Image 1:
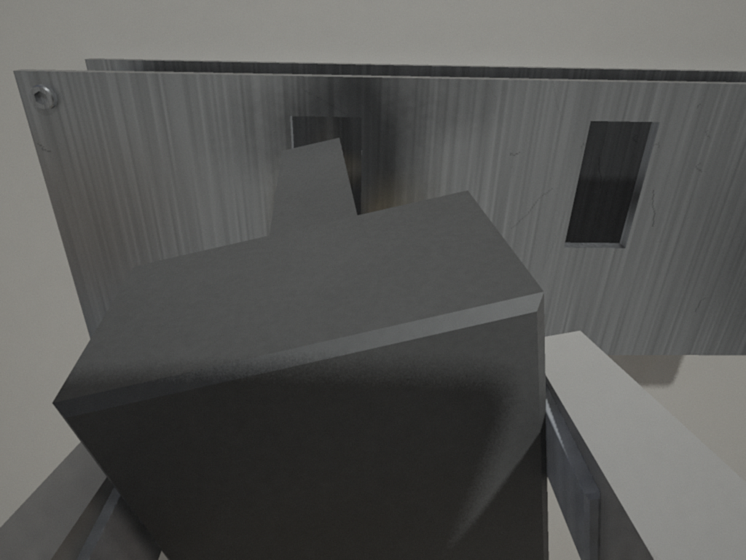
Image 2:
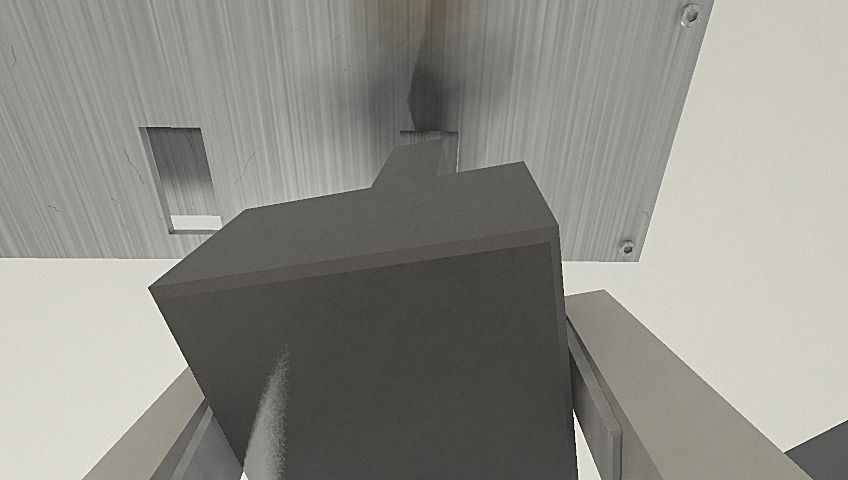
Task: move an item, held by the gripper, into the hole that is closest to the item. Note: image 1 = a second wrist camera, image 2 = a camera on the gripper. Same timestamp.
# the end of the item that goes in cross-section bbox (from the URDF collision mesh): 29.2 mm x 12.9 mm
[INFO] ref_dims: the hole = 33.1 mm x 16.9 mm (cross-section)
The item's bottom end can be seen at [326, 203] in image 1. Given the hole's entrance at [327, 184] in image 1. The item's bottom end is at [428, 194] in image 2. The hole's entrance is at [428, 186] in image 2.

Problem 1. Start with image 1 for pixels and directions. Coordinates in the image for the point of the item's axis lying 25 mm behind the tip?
[330, 253]
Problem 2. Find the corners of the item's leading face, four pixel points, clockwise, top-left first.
[286, 152], [336, 141], [361, 248], [317, 259]
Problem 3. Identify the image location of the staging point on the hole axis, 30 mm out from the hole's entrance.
[318, 229]
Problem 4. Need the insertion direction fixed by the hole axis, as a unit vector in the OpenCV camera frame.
[-0.02, -0.46, 0.89]
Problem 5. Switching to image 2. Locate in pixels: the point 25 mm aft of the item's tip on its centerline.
[422, 230]
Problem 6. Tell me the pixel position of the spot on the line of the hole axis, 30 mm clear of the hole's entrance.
[432, 232]
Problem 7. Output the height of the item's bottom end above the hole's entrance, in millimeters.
9.9 mm
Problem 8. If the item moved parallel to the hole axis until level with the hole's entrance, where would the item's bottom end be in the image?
[427, 182]
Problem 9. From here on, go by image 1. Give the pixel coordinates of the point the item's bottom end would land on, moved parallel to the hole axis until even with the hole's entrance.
[328, 190]
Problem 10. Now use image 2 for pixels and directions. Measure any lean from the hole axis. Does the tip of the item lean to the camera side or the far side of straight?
It leans to the far side, by 4°.
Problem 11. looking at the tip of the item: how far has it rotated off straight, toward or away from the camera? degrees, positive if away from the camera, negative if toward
+4°
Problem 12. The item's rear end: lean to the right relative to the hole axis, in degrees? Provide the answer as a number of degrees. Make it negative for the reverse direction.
-5
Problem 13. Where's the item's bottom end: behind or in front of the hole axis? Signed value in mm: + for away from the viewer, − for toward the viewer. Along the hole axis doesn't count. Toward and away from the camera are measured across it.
-1.5
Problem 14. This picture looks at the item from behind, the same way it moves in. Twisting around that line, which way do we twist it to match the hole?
Clockwise.
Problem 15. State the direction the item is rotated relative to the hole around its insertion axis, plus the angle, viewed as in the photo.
counterclockwise, 12°
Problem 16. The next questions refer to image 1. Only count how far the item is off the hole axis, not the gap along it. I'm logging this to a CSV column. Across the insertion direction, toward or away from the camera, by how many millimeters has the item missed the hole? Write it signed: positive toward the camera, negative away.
-1.4
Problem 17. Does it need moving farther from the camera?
No.
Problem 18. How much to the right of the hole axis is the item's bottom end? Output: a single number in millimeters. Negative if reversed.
0.5
